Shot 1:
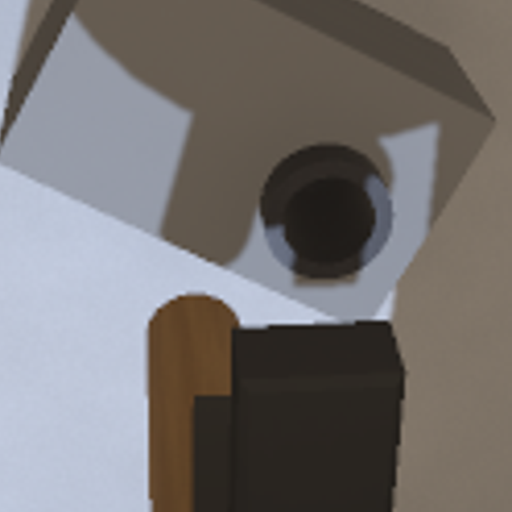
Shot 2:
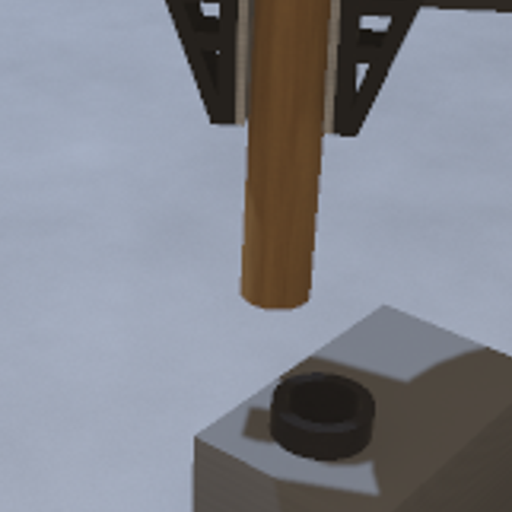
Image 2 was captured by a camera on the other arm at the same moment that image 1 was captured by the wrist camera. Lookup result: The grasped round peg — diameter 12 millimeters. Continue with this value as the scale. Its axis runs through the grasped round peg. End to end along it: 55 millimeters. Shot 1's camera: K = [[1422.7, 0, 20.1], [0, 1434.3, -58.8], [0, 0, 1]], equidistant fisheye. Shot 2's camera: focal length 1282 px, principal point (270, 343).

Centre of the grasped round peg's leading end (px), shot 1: (194, 335)
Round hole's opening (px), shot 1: (329, 221)
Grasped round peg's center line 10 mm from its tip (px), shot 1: (197, 377)
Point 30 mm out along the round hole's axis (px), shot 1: (364, 339)
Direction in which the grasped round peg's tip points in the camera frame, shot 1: [0.07, -0.25, 0.97]
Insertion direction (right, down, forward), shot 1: [0.07, -0.25, 0.97]
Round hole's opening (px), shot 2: (323, 401)
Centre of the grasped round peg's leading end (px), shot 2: (275, 292)
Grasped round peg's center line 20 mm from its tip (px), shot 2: (282, 185)
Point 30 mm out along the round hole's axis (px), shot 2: (339, 236)
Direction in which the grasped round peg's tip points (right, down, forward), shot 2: [-0.06, 0.84, 0.53]
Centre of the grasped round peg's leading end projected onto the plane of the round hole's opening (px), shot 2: (272, 336)
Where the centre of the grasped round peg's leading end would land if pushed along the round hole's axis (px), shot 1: (191, 301)
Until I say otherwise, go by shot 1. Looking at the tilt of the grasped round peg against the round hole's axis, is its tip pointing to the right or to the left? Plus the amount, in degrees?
0.0°
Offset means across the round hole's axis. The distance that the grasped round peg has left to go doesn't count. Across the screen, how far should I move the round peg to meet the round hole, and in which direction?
19.5 mm to the right
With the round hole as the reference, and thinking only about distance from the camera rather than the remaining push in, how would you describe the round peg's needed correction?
Closer to the camera
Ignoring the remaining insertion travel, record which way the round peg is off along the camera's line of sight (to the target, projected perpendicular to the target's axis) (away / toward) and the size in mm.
Away, 7.5 mm
